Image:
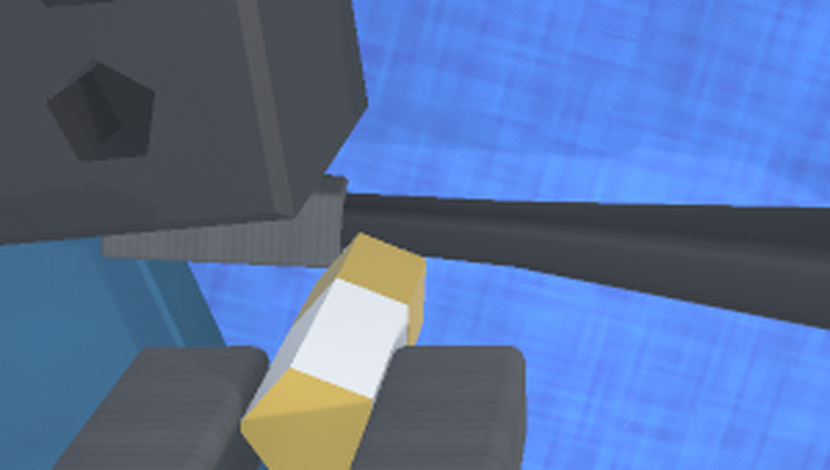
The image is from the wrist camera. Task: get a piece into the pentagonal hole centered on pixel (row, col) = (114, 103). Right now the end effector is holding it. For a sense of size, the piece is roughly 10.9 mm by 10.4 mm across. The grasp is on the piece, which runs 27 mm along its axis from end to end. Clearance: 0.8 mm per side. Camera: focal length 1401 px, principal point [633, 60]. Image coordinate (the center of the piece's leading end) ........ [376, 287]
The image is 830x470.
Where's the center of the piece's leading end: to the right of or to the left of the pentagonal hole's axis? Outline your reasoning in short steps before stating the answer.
Tip at [376, 287], pentagonal hole at [103, 114]
Gap along the axis ≈ 27.9 mm
Pushed straight in, it lands at [421, 184]
Its miss has a component of 312.9 px to the right
Scale that way ≈ 8.74 px/mm
Offset = 312.9 / 8.74 = 35.8 mm
Answer: right

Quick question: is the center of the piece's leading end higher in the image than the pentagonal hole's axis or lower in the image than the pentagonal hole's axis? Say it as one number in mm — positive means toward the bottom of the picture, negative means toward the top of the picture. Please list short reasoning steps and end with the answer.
Tip at [376, 287], pentagonal hole at [103, 114]
Gap along the axis ≈ 27.9 mm
Pushed straight in, it lands at [421, 184]
Its miss has a component of 69.0 px toward the bottom of the picture
Scale that way ≈ 8.32 px/mm
Offset = 69.0 / 8.32 = 8.3 mm
Answer: 8.3

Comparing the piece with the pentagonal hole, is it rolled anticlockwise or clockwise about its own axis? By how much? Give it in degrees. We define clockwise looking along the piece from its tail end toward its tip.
7 degrees anticlockwise

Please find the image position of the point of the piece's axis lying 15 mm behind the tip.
[342, 361]

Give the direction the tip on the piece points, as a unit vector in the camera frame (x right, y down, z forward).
[0.01, -0.27, 0.96]

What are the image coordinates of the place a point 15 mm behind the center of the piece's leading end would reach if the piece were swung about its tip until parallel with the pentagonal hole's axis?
[342, 361]
